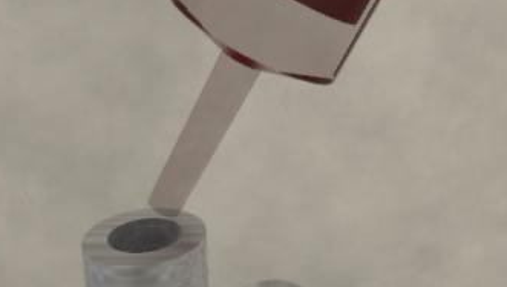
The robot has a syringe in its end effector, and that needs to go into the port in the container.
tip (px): [163, 206]
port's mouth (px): [145, 234]
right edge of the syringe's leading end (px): [178, 211]
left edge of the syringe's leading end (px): [148, 201]
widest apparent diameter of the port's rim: 76 px
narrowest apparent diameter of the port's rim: 33 px
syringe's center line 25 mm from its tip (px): [257, 30]
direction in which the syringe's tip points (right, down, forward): [-0.48, 0.85, 0.22]
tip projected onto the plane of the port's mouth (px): [164, 218]
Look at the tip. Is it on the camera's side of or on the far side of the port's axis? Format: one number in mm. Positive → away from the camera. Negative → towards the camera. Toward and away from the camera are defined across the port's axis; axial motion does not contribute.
3.6
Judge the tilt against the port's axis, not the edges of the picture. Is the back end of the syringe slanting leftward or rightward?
It slants rightward.
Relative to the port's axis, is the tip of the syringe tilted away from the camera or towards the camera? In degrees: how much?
away, 9°
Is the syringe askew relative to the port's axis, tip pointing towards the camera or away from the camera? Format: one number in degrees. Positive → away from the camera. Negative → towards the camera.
9
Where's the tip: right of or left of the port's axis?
right
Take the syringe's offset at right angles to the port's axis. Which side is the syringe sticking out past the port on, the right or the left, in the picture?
right
